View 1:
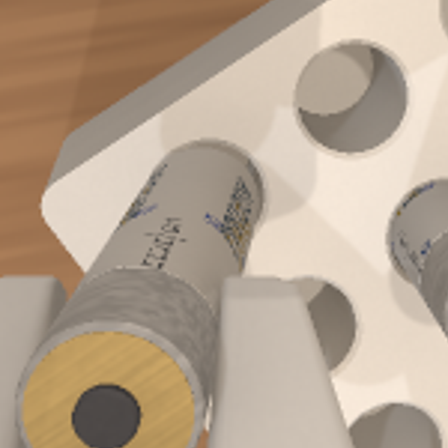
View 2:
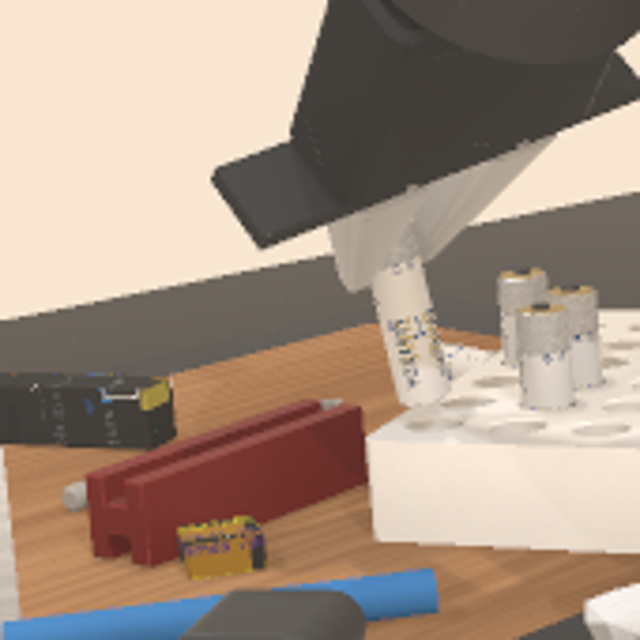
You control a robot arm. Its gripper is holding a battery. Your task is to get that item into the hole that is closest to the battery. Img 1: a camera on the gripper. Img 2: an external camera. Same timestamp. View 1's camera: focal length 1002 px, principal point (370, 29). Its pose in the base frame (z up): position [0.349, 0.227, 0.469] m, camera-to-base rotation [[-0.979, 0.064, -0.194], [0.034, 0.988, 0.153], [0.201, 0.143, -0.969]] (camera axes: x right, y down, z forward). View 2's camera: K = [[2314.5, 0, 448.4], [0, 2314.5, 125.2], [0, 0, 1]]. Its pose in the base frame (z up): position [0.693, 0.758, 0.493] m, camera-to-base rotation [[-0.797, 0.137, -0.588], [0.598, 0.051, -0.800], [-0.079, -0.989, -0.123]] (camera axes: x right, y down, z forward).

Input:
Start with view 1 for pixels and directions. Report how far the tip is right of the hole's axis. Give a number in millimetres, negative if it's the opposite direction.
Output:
-0.7
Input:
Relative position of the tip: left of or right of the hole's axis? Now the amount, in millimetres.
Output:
Left, 0.7 mm
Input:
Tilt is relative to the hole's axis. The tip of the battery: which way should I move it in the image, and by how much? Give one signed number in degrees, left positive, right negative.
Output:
10°
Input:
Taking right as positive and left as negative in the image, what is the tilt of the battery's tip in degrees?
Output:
10°
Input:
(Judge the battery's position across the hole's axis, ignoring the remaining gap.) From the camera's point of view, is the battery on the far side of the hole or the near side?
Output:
The near side
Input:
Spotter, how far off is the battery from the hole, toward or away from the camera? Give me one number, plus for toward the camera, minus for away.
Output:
+2.1 mm
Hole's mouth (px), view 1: (207, 199)
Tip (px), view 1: (202, 202)
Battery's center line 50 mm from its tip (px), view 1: (108, 412)
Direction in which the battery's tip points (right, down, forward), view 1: [-0.03, -0.15, 0.99]
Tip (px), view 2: (425, 396)
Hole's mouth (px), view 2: (435, 423)
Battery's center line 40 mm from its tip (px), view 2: (391, 255)
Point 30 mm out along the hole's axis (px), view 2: (426, 312)
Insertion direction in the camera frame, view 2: [0.08, 0.99, 0.12]
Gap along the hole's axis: 7.2 mm
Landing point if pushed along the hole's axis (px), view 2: (427, 422)
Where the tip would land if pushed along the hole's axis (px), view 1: (200, 185)
